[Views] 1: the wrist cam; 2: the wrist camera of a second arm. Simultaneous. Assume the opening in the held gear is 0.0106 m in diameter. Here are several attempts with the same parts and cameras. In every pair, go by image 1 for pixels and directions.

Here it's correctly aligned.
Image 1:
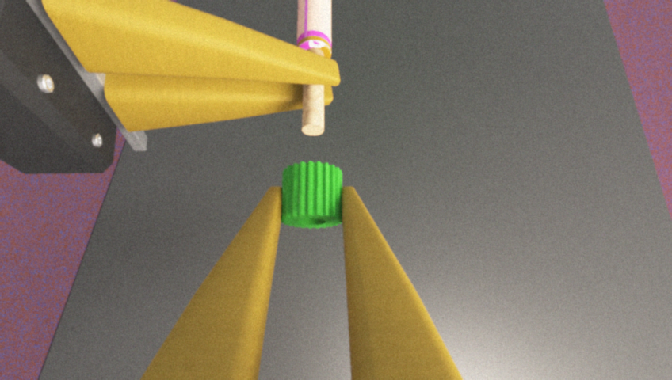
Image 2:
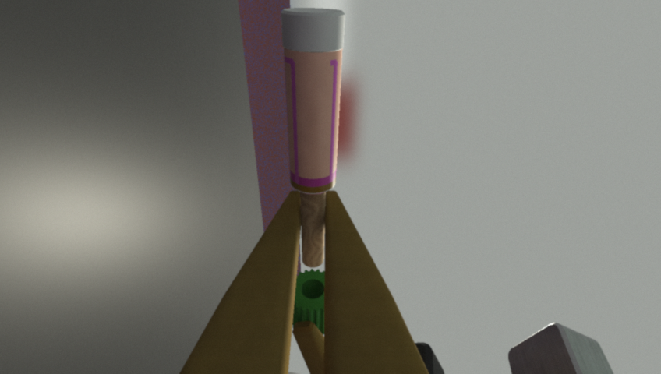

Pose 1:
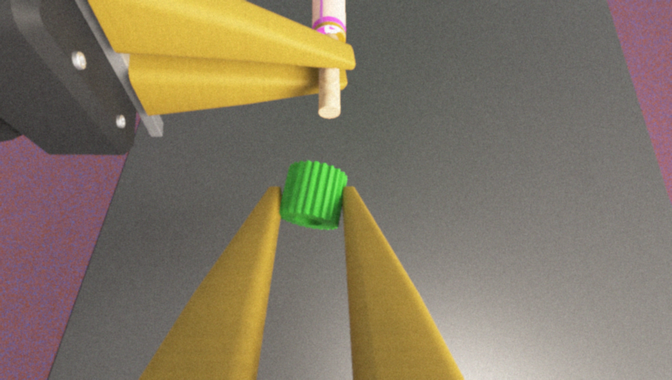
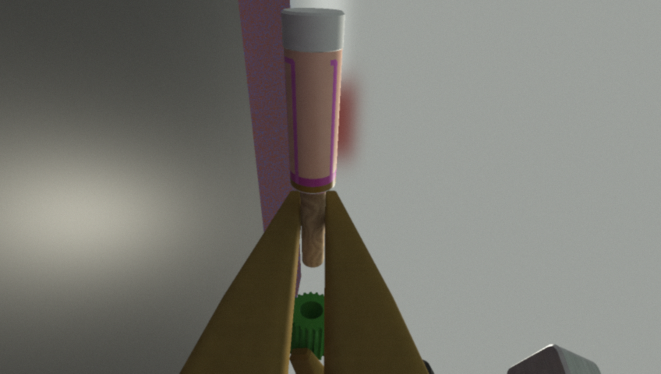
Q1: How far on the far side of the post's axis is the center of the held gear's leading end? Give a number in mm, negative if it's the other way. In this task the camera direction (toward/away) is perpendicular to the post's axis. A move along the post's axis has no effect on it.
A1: -1
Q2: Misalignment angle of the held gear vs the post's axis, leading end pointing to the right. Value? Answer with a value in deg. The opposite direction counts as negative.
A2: +11
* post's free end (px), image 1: (329, 112)
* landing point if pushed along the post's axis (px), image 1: (318, 111)

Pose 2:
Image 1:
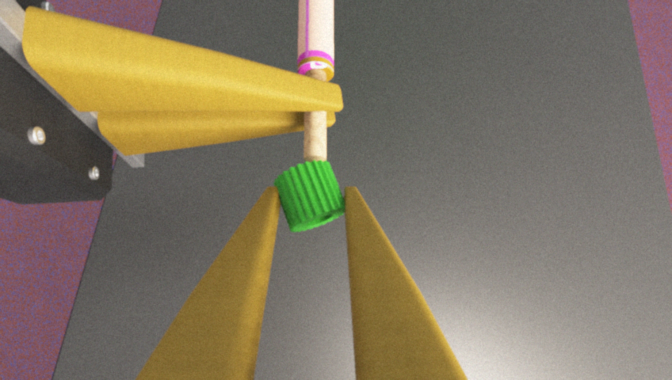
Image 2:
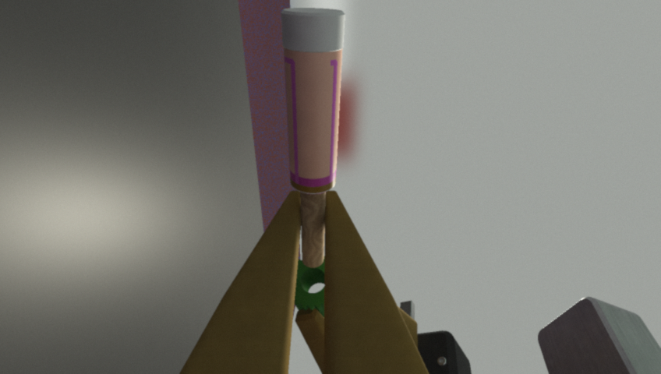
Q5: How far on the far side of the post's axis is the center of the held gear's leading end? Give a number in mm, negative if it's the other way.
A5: -1
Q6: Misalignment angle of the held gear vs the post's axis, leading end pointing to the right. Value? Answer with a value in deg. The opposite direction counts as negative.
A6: -21
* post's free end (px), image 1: (315, 159)
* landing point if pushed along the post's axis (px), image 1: (302, 158)

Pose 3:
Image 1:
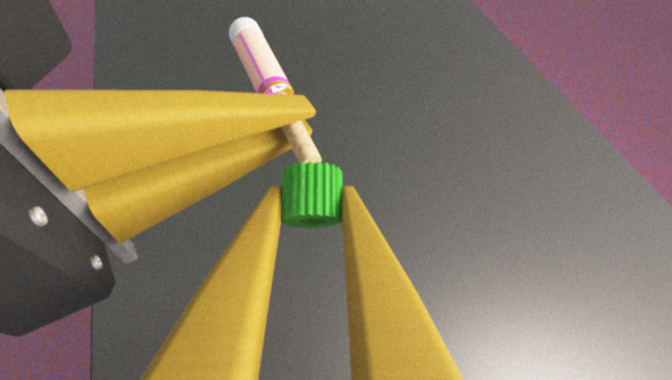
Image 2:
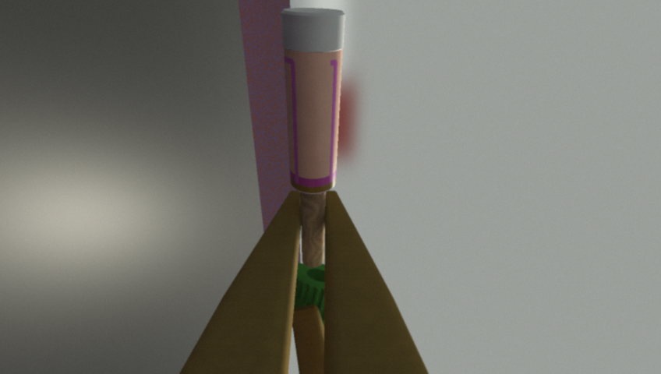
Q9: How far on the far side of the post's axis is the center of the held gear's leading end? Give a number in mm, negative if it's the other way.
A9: -4
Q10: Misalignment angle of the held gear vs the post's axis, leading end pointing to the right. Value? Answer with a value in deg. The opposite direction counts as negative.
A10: +26
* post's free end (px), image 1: (311, 163)
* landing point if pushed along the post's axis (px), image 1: (306, 160)

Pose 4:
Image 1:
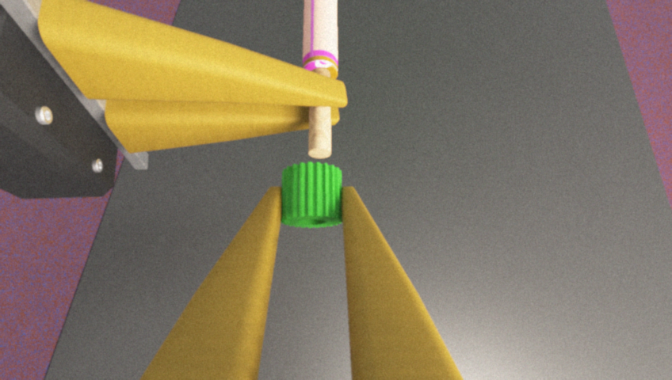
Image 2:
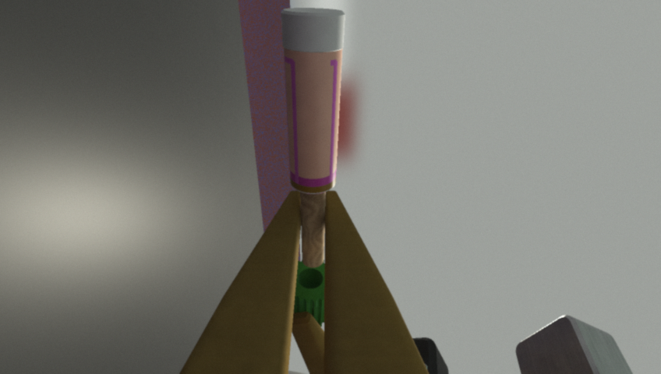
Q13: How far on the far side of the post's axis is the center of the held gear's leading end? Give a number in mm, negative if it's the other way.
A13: 0
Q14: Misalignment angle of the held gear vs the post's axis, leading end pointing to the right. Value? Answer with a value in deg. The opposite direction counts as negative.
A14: -1
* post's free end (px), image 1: (319, 153)
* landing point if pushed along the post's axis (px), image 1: (312, 153)

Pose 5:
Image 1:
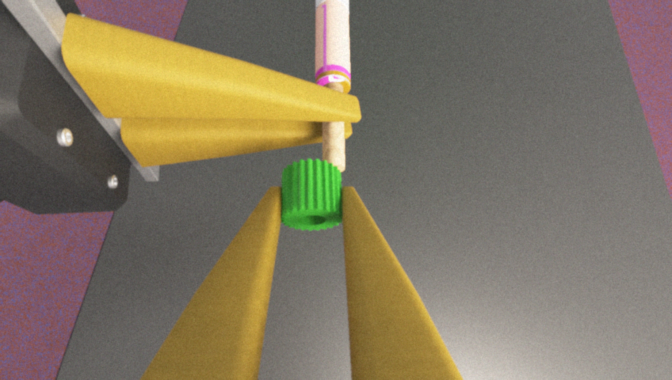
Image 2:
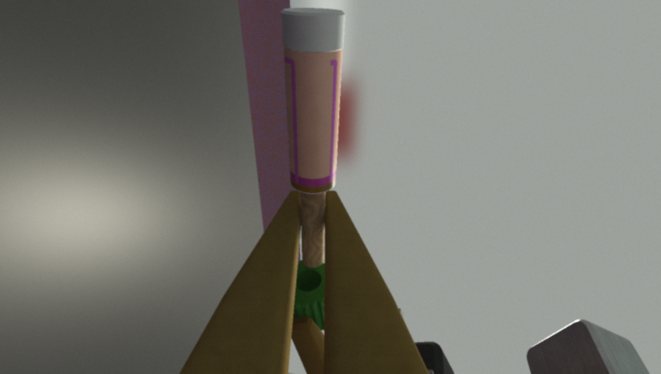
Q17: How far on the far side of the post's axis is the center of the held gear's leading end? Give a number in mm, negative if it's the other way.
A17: -1
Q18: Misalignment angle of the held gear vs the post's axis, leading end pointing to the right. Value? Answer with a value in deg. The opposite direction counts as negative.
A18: -2
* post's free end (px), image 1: (333, 168)
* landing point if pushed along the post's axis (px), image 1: (311, 168)
